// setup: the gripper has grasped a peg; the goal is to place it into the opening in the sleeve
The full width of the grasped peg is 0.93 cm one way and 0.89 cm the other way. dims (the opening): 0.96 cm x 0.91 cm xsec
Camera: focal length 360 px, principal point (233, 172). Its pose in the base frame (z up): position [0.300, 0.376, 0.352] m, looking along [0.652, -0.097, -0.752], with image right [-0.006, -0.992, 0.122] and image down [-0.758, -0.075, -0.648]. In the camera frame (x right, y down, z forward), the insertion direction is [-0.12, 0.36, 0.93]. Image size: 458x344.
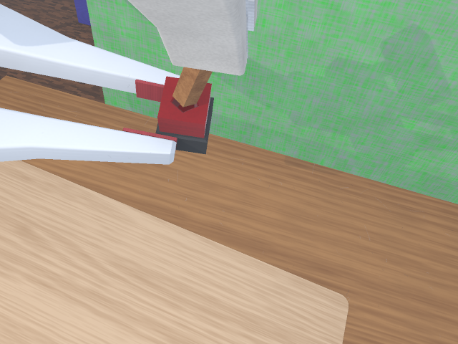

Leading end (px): (185, 96)
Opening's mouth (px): (185, 99)
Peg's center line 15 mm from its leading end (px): (196, 70)
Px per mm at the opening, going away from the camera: 2.3
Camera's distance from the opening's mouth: 14.0 cm
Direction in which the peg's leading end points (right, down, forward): [-0.37, 0.41, 0.83]
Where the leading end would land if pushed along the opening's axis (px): (185, 100)
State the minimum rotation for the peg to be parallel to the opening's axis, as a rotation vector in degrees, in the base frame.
[-14, -5, -5]
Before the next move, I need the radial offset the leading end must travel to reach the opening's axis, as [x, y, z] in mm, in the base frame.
[0.1, -0.1, 0.0]
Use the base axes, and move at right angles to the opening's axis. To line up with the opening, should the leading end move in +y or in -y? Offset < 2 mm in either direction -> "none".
none
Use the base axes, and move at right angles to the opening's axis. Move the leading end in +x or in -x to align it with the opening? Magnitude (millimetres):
+x, 0.1 mm
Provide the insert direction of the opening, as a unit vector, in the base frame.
[0.33, 0.00, -0.94]
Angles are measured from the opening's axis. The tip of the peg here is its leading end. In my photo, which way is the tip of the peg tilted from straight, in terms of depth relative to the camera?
Toward the camera
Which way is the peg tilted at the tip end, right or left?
Left
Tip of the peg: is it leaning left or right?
Left.
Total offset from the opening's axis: 0.1 mm
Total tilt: 16°
